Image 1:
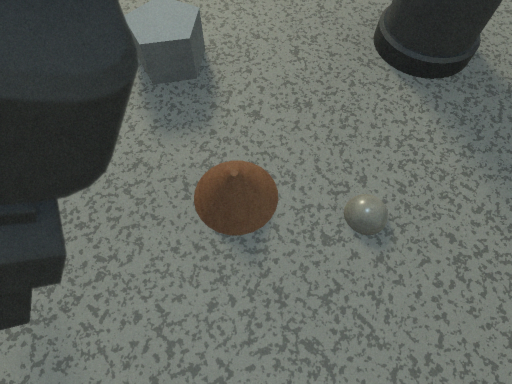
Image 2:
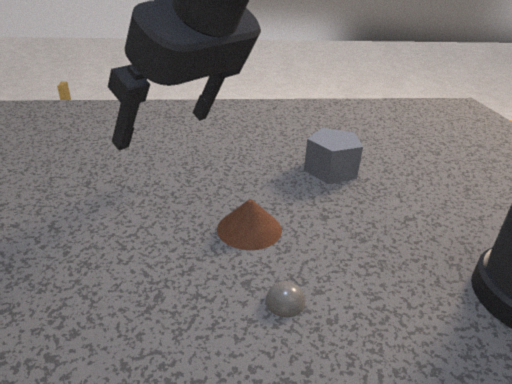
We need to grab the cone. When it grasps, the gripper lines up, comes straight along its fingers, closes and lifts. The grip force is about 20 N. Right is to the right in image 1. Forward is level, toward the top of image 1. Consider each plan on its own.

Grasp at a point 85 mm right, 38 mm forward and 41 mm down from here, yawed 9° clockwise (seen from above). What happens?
The fingers miss it, and close on air.

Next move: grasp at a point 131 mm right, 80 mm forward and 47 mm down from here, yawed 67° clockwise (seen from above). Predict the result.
A finger hits the cone on the way in.
